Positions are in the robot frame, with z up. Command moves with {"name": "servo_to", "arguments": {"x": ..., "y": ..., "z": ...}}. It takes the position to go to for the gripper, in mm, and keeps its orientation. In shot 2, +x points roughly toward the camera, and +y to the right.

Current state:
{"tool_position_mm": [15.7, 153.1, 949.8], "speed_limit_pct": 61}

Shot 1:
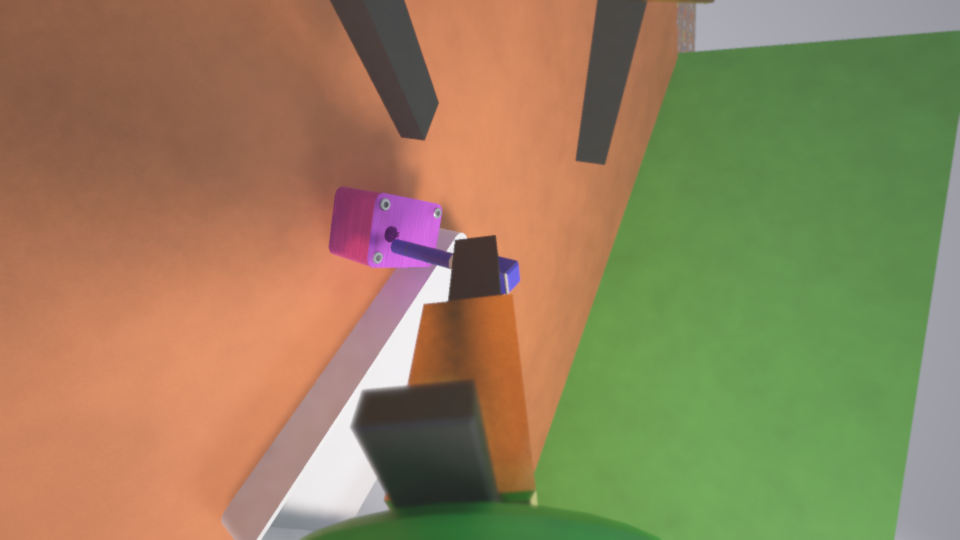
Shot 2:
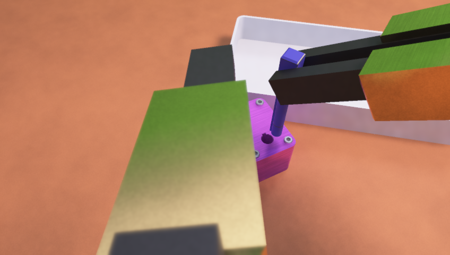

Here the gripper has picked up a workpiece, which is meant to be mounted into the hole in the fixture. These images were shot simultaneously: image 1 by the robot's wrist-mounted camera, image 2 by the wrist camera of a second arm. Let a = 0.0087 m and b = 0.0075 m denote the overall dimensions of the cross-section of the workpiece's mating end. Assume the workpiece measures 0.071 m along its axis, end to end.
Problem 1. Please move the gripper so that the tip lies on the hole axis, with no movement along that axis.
{"name": "servo_to", "arguments": {"x": 16.8, "y": 147.6, "z": 949.8}}

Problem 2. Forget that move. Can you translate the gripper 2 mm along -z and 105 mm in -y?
{"name": "servo_to", "arguments": {"x": 15.7, "y": 48.1, "z": 947.8}}
